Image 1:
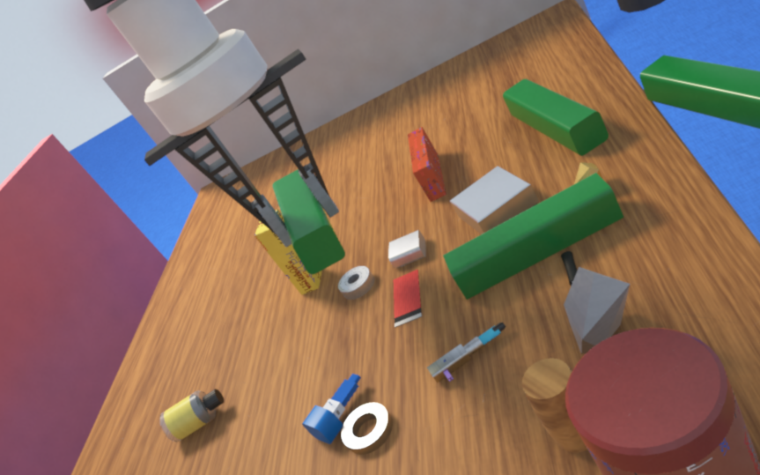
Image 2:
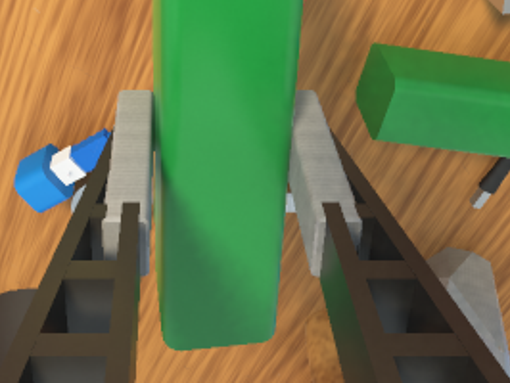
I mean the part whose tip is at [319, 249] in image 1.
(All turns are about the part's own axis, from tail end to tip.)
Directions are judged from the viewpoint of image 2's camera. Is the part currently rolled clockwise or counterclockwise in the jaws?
counterclockwise
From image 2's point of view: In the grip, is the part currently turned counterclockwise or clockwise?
counterclockwise
